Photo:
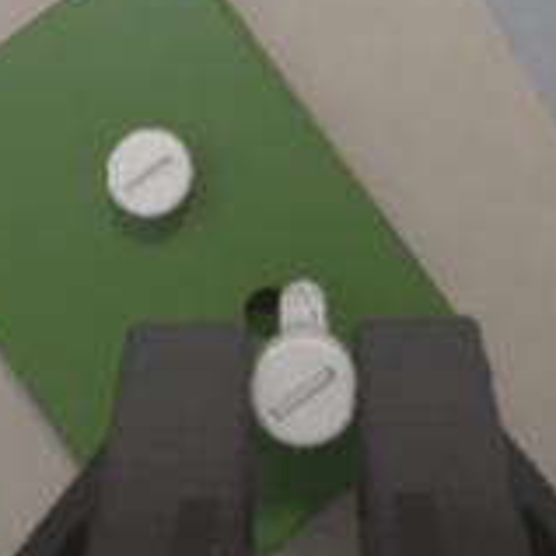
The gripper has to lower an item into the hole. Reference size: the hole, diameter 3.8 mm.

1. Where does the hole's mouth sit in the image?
(269, 313)
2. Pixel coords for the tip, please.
(302, 303)
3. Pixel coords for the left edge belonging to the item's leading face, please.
(280, 303)
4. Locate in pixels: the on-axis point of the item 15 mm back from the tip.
(304, 380)
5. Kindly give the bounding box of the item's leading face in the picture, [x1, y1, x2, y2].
[280, 280, 325, 327]
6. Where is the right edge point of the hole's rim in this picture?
(295, 313)
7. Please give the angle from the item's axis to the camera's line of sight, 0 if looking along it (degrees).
15°
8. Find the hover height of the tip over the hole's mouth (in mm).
9.4 mm
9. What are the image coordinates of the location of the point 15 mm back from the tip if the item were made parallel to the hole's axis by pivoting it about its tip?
(304, 380)
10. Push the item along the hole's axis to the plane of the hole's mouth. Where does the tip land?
(302, 267)
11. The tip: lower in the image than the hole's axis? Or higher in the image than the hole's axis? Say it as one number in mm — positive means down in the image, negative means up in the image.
-3.3
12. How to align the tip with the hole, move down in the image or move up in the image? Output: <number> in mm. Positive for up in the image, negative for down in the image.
-3.3
